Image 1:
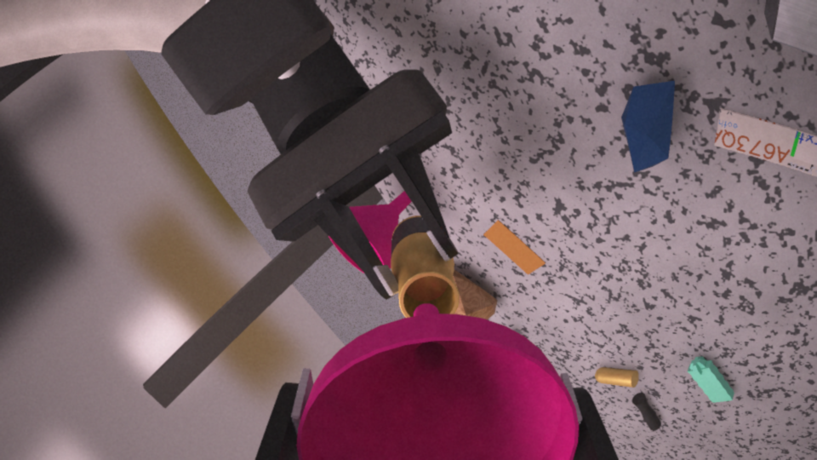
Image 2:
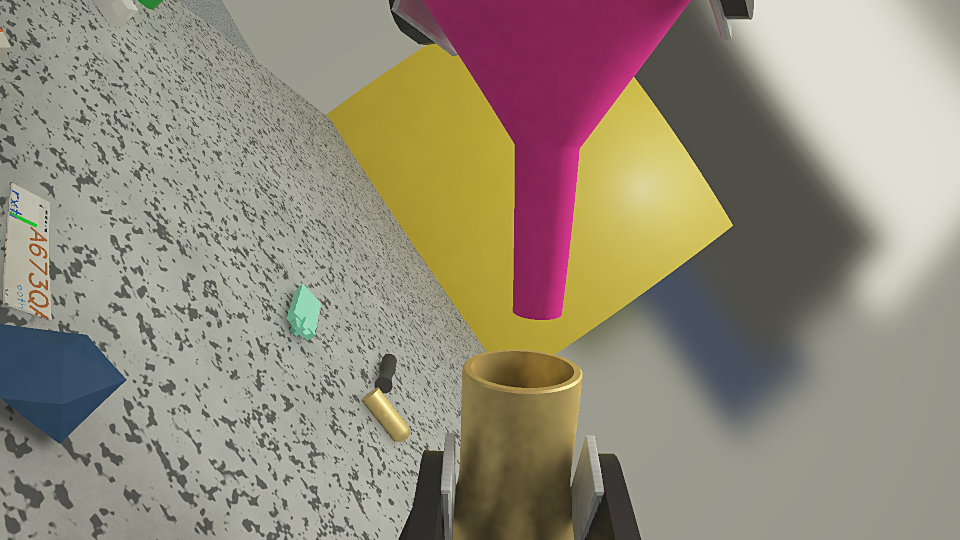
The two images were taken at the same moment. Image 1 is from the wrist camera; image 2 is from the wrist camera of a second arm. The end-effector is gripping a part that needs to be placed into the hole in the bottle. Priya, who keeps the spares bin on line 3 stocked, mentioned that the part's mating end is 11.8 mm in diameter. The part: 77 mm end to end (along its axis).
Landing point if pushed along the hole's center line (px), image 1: (424, 302)
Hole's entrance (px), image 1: (429, 300)

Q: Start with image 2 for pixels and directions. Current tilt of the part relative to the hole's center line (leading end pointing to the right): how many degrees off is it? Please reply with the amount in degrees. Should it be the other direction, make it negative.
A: -1

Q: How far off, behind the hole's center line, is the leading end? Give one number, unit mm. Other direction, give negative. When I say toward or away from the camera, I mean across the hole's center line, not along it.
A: -0.1
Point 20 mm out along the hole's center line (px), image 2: (528, 267)

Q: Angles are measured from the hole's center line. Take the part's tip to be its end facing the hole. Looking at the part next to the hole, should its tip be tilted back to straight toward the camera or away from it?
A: Its tip should be tilted back toward the camera.
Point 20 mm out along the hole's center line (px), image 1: (433, 323)
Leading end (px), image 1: (426, 315)
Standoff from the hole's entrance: 11.5 mm
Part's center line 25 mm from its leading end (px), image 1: (429, 347)
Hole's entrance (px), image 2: (522, 367)
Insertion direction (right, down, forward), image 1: [-0.03, -0.25, 0.97]
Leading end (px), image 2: (537, 312)
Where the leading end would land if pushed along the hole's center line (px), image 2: (533, 368)
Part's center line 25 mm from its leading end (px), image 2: (545, 180)
